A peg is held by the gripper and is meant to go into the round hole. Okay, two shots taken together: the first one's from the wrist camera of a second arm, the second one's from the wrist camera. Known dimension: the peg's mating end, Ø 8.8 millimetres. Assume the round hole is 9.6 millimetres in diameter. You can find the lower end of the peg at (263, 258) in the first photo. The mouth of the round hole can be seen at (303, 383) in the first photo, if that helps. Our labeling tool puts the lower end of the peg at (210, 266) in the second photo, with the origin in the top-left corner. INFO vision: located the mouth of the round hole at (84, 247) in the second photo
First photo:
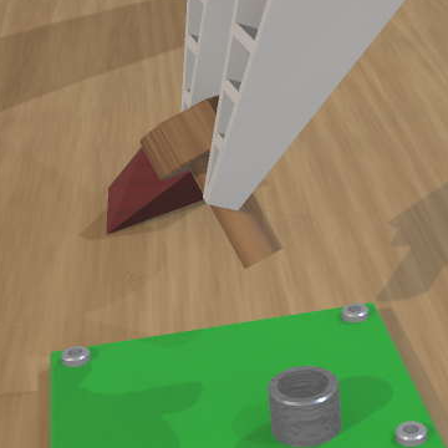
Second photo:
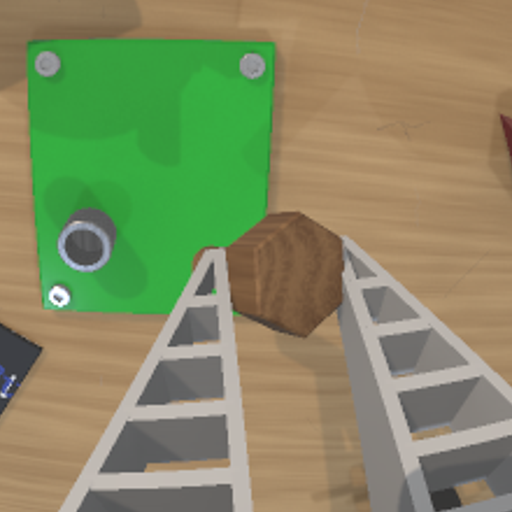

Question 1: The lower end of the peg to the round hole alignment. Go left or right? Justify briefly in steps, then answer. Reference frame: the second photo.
Tip at (210, 266), round hole at (84, 247)
Gap along the axis ≈ 12.2 mm
Pushed straight in, it lands at (208, 243)
Its miss has a component of 122.2 px right
Scale that way ≈ 4.3 px/mm
Offset = 122.2 / 4.3 = 28.4 mm
So: Left
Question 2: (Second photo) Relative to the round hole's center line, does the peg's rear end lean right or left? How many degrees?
Right, 21°
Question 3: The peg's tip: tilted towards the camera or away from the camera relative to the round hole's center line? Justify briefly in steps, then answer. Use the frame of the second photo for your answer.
Tip at (210, 266)
30 mm back along its center line: (294, 274)
If it were straight, that would be at (215, 345)
The difference has a component of 68.2 px towards the camera
At about 5.37 px/mm, that's 68.2 / 5.37 = 12.7 mm
Its rear end leans asin(12.7 / 30) = 25° that way, so its tip points away from the camera
So: Away
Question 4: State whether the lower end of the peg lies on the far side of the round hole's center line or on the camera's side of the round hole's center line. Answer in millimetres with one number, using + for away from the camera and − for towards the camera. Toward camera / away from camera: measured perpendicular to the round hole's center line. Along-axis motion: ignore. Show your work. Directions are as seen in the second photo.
The second photo: tip at (210, 266), round hole at (84, 247)
The first photo: tip at (263, 258), round hole at (303, 383)
Let g be the gap along the axis, d the offset away from the second photo's camera, and s the offset to the right in the second photo
s ≈ 28.4 mm
In the second photo it looks -6.9 mm out along the axis: 0.44 g + 0.87 d - 0.22 s = -6.9
In the first photo it looks 25.7 mm out along the axis: 0.84 g - 0.02 d + 0.54 s = 25.7
Solving: g = 12.2 mm, d = -6.9 mm
So: -6.9
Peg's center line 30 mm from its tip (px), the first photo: (191, 127)
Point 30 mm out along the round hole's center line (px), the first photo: (290, 238)
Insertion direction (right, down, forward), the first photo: [0.05, 0.90, 0.44]
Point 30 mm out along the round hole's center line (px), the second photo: (56, 311)
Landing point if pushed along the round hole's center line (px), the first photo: (268, 311)
